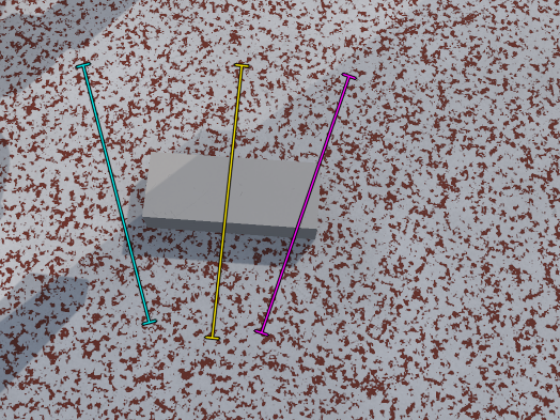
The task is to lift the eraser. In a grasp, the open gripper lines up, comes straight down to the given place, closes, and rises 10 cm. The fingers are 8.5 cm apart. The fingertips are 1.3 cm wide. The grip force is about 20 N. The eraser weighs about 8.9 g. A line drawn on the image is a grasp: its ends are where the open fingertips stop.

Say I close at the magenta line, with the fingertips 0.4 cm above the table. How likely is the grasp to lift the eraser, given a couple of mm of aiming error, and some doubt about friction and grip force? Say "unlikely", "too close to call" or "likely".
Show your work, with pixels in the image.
Open fingertips: [261, 332] and [349, 76]
Way in: clear.
The fingers overlap it by 0.7 cm from their tips.
Width at the pads: 2.2 cm
Once gripped, the pads press on it about 10° from head-on.
Weight: about 8.9 g
Center of mass: [233, 195], 2.1 cm horizontally from the middle of where it's gripped
The pads can hold that.
Answer: likely
